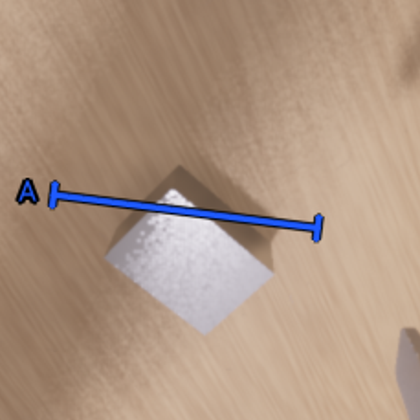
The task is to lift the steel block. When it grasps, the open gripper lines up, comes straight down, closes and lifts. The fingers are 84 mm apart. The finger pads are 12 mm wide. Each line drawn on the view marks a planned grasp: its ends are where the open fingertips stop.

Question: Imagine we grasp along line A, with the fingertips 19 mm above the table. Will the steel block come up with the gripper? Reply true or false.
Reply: false
